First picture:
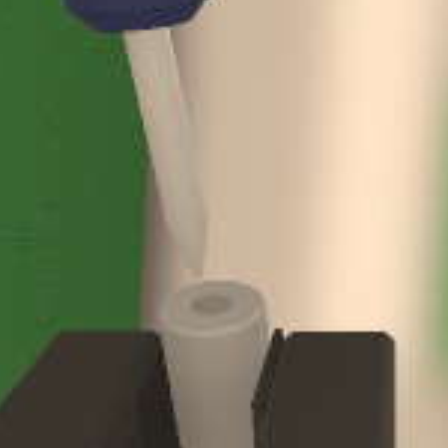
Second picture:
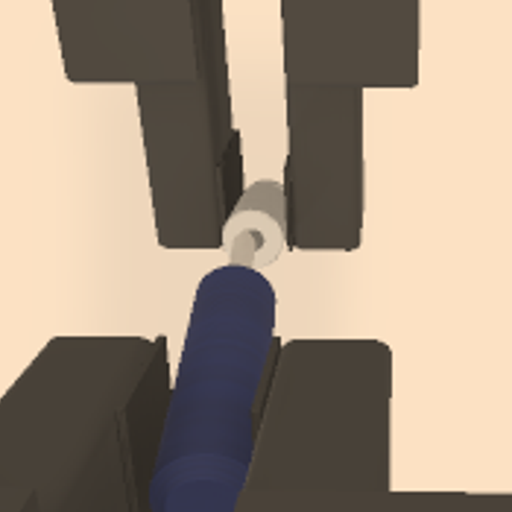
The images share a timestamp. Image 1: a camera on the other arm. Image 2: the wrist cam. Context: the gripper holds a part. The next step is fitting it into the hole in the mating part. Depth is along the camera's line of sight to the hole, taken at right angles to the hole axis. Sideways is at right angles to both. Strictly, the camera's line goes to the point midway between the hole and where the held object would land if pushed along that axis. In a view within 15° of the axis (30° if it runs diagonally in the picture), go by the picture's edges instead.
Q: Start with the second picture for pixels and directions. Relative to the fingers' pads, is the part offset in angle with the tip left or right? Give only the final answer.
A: left
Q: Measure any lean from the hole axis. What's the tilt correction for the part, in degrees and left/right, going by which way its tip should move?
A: 7° right
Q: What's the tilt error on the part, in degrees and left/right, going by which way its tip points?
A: 7° left
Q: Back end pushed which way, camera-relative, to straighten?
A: Toward the camera.
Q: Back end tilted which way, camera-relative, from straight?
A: Away from the camera.
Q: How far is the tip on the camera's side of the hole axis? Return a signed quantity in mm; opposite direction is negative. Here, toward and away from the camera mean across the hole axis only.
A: +3.5
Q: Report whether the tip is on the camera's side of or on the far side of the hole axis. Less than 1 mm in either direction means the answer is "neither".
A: camera's side
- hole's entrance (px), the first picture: [212, 304]
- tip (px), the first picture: [199, 277]
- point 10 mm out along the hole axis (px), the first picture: [201, 225]
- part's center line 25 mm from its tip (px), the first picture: [147, 34]
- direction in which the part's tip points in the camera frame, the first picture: [0.08, 0.88, 0.46]
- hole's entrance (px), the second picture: [252, 240]
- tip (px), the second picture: [246, 230]
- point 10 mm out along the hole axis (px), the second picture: [244, 257]
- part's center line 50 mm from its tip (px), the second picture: [224, 376]
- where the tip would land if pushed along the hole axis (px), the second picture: [250, 220]
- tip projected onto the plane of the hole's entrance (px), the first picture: [206, 323]
